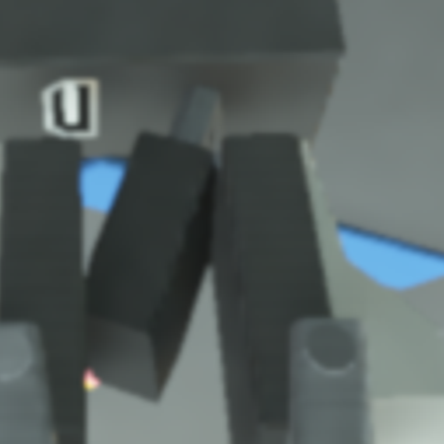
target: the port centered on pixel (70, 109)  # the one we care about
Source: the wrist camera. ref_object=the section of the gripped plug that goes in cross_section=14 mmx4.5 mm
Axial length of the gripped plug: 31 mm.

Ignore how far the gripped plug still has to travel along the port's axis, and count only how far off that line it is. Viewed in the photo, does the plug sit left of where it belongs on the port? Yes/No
No

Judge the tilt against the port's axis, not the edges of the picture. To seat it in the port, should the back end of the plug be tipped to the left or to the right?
right

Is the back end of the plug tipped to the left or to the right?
left

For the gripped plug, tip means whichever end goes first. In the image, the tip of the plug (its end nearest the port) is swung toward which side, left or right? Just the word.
right

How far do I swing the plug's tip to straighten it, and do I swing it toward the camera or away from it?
8.4°, toward the camera

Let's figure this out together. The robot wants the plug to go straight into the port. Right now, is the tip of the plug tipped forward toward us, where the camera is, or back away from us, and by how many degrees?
Back away from us, 8.4 degrees.

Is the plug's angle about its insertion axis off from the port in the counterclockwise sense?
Yes.
